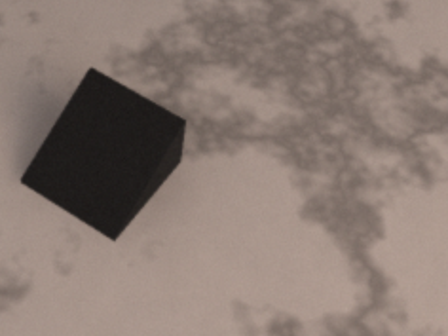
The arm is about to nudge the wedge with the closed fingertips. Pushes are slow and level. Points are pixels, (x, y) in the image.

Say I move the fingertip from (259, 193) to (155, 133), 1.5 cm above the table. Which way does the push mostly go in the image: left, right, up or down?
left

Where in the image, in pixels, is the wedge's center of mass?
(111, 147)

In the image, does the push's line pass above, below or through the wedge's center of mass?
Above it

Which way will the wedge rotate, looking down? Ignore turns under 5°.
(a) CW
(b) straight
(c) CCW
c
